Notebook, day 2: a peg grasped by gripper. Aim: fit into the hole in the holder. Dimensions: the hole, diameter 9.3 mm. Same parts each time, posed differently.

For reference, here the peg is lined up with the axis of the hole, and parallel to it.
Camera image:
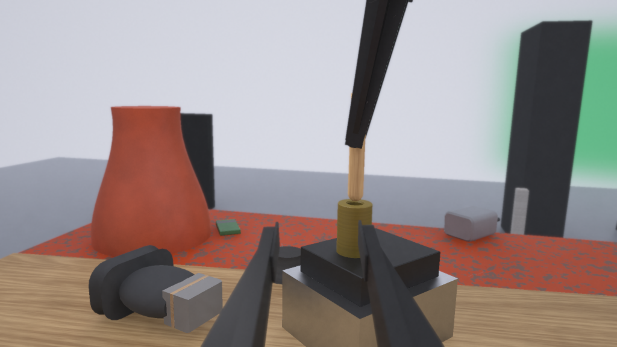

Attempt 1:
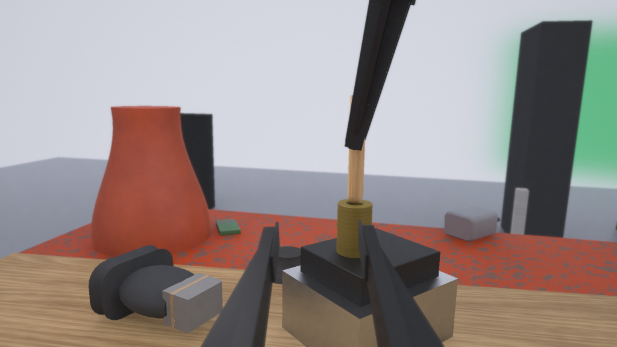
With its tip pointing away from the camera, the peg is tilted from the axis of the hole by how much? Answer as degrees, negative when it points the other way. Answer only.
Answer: 0.0
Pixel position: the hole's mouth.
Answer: (355, 202)
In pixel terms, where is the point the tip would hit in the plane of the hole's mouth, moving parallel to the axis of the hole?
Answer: (354, 202)

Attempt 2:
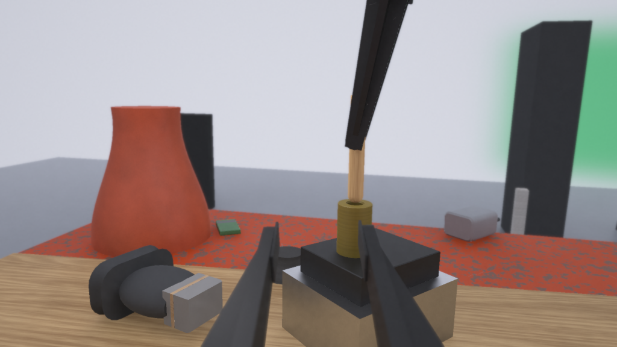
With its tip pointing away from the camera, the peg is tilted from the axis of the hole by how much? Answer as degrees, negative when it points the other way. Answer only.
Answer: -0.1
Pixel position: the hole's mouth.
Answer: (355, 202)
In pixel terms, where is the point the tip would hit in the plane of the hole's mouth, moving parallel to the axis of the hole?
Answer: (355, 202)

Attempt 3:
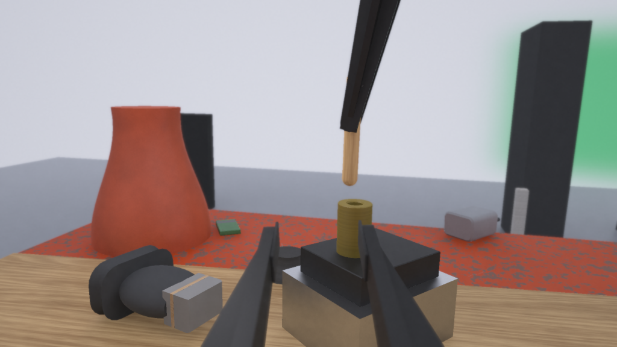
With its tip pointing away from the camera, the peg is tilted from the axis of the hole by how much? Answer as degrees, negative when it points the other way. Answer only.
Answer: +0.3
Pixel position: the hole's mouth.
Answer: (355, 202)
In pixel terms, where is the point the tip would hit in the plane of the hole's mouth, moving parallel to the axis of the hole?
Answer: (348, 202)

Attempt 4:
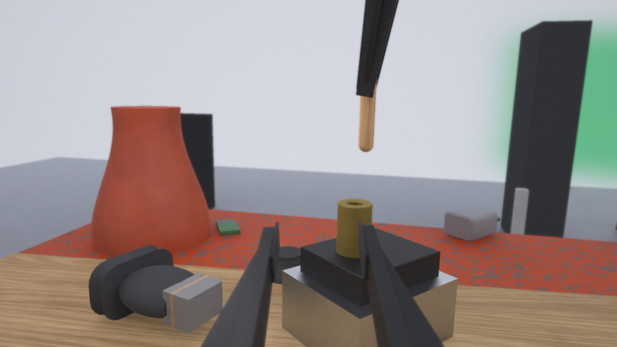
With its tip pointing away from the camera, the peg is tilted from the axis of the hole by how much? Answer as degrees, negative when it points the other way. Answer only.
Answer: 0.0
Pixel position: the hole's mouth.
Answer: (355, 202)
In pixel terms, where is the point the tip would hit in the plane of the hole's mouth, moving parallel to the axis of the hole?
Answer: (363, 198)

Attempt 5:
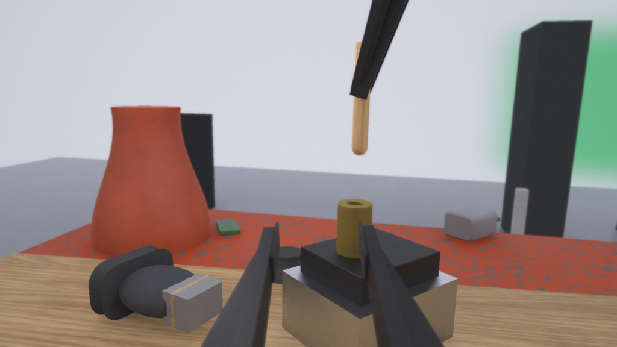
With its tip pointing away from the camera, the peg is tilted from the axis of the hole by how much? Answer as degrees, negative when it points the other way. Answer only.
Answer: -7.2
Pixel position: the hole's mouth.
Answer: (355, 202)
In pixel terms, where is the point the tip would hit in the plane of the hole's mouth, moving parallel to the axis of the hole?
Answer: (357, 204)
